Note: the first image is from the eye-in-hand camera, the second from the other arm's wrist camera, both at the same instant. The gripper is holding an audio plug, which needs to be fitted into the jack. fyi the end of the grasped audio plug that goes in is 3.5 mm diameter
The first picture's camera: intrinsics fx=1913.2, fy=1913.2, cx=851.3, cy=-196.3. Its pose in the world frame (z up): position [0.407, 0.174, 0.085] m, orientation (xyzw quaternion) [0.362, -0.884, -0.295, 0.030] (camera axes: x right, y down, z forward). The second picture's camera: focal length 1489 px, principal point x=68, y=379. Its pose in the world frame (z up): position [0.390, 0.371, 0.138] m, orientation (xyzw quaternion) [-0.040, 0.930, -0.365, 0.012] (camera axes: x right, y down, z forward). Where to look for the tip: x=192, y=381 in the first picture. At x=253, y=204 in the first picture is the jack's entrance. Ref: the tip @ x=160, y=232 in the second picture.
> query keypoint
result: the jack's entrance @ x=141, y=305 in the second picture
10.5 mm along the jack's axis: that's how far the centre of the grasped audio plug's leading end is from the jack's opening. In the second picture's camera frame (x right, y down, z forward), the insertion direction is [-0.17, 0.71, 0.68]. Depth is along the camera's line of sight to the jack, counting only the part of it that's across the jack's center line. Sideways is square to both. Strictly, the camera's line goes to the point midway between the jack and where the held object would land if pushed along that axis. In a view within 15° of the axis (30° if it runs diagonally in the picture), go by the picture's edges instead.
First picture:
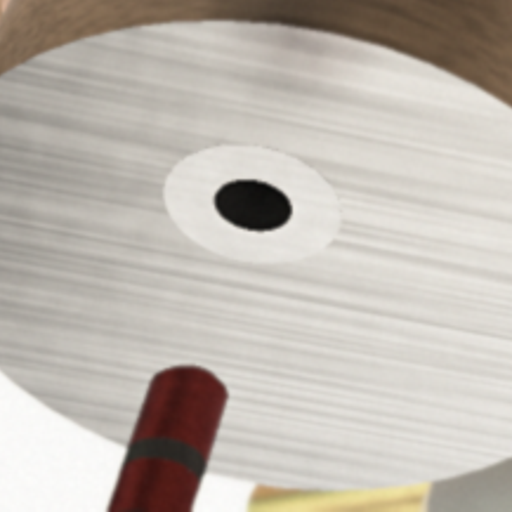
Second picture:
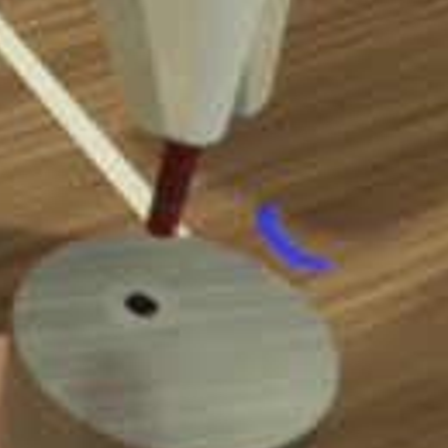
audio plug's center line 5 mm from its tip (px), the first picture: x=160, y=478
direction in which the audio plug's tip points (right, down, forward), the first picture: [0.00, -0.59, 0.81]
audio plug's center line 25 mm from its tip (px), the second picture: x=215, y=26
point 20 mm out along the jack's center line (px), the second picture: x=180, y=158
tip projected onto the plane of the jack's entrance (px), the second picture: x=140, y=305
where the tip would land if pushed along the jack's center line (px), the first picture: x=250, y=204

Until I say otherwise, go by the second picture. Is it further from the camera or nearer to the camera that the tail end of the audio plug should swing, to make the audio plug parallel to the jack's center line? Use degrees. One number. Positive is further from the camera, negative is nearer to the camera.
0.0

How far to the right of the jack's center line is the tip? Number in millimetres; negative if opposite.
0
